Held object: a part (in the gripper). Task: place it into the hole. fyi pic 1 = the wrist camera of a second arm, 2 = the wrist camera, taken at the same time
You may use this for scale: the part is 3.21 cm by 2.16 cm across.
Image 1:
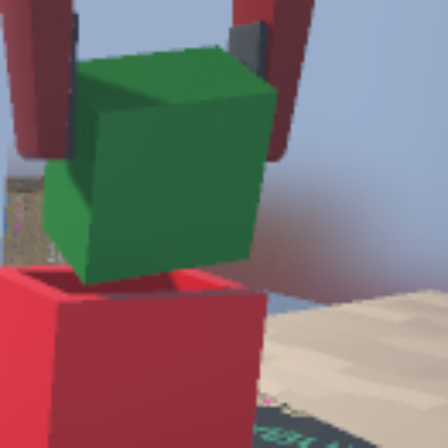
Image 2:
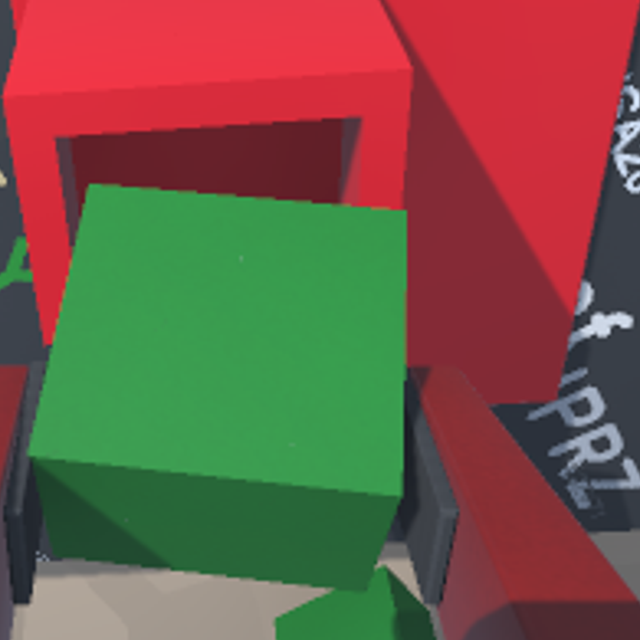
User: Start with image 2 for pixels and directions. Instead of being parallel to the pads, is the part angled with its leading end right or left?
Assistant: Right
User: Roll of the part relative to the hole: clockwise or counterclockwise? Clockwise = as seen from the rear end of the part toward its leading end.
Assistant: Clockwise
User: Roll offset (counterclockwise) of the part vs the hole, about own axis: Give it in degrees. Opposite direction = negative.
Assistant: -4
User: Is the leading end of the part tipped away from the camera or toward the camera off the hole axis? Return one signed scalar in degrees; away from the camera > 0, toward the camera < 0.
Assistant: -18
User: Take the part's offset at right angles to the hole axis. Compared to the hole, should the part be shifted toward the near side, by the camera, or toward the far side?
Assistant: Toward the near side, 2.0 mm.
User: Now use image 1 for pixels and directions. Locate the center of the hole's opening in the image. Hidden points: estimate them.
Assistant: (122, 280)
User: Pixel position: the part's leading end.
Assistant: (143, 243)
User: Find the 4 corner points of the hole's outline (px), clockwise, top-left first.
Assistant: (17, 271), (166, 267), (230, 289), (70, 294)
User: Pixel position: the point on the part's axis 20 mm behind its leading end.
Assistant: (154, 142)
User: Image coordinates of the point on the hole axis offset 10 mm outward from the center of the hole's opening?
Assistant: (126, 226)
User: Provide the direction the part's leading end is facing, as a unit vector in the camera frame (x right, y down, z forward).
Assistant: [-0.01, 0.81, 0.59]
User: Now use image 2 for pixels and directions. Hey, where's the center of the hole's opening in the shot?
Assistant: (212, 219)
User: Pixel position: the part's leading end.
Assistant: (241, 264)
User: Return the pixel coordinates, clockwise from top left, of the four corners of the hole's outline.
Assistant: (54, 136), (363, 116), (353, 293), (78, 310)
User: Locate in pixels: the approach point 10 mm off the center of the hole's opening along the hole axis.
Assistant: (216, 266)
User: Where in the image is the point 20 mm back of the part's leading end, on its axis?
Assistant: (222, 421)
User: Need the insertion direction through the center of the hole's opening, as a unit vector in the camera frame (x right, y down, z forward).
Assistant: [-0.01, -0.63, 0.77]
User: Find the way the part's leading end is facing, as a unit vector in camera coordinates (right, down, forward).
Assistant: [0.13, -0.85, 0.52]
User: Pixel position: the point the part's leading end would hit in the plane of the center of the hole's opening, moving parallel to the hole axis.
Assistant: (237, 231)
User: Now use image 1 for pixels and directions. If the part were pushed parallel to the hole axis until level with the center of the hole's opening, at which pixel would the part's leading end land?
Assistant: (140, 281)
